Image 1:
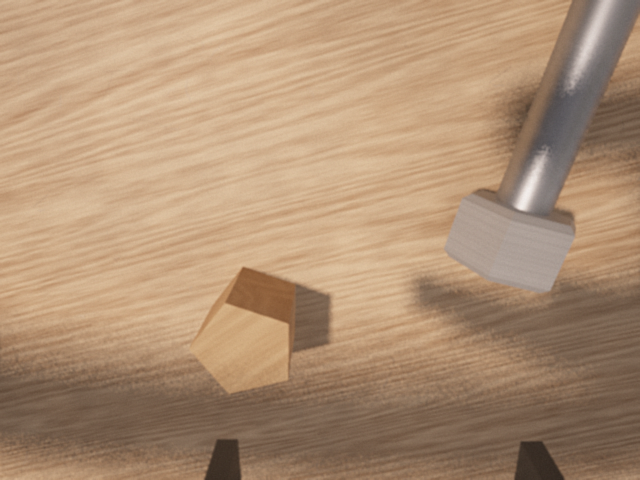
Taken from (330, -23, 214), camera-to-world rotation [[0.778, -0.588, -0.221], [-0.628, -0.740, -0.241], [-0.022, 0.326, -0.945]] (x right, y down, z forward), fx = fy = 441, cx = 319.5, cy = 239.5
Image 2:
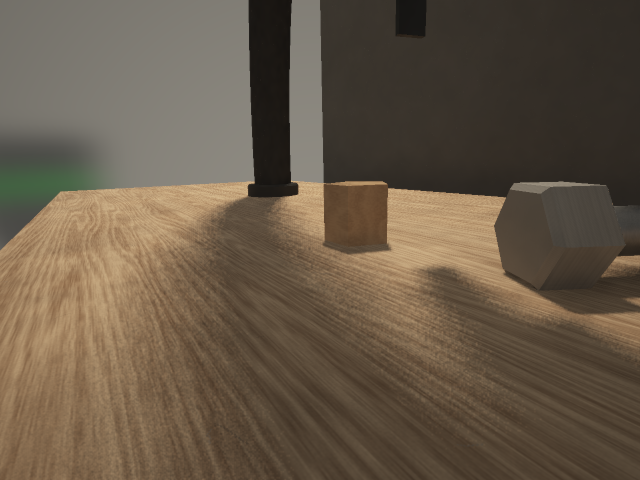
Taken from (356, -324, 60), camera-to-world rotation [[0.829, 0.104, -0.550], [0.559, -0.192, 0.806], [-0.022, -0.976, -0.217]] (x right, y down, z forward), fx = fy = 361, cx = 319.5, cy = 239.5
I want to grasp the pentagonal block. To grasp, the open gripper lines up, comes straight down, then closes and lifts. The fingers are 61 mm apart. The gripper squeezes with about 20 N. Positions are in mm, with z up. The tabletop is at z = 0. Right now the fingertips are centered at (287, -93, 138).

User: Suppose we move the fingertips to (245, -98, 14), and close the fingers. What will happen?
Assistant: A finger hits the pentagonal block on the way in.

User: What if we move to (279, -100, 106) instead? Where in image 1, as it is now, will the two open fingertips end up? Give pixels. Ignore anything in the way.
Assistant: (256, 412) and (460, 413)

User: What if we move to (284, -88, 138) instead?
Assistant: (216, 464) and (491, 466)

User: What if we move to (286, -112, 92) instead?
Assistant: (302, 395) and (486, 396)

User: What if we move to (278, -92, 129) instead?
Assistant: (218, 456) and (467, 458)

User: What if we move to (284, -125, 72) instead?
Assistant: (323, 386) and (484, 386)

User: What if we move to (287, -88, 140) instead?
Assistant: (221, 467) and (505, 470)
